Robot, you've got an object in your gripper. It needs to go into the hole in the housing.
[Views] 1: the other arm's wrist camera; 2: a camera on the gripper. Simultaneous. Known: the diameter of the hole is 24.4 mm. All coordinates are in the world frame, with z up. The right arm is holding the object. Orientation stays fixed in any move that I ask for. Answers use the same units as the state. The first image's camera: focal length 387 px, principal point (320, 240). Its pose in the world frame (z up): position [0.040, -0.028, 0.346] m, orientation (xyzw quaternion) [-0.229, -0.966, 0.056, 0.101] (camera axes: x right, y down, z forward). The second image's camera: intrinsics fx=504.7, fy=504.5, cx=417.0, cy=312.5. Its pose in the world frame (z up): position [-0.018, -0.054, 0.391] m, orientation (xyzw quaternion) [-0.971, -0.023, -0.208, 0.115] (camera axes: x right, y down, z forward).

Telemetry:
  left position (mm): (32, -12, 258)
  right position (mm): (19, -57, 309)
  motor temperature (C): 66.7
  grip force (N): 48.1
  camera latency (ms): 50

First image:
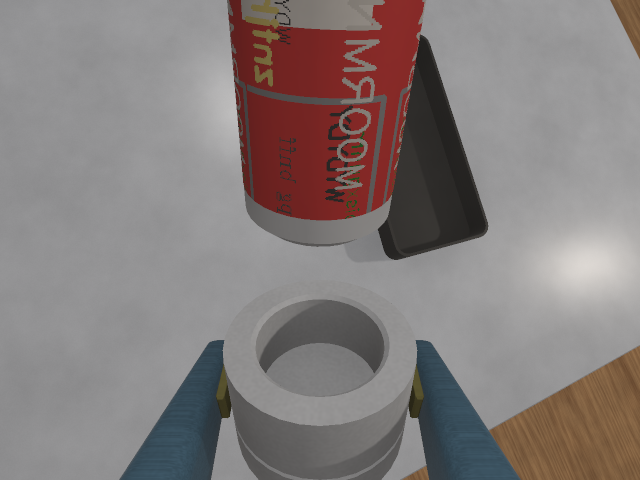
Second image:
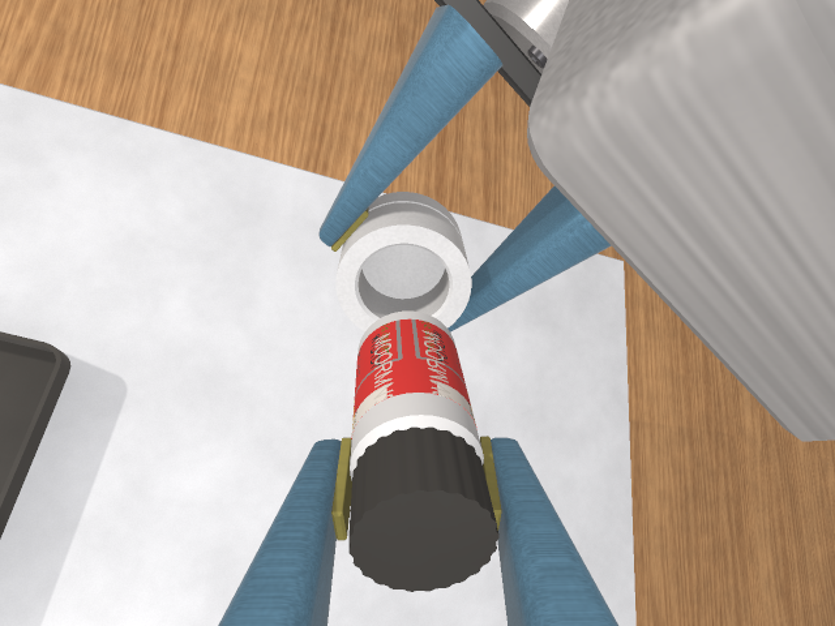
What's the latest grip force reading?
48.1 N
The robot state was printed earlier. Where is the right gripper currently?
(19, -57, 309)
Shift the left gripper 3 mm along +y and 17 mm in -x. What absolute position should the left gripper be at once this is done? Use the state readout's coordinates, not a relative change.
(15, -9, 258)
